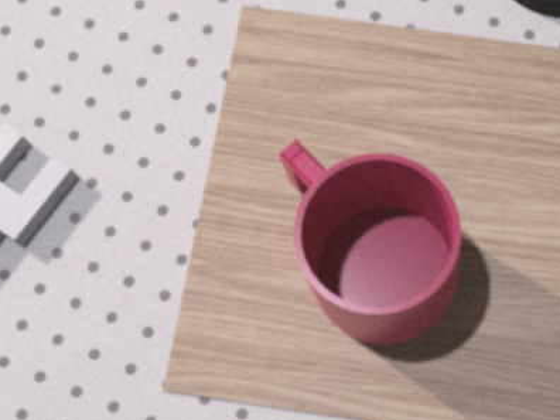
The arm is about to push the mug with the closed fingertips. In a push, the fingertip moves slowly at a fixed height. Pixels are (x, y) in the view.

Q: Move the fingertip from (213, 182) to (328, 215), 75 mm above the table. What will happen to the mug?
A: It slides along with almost no turn.
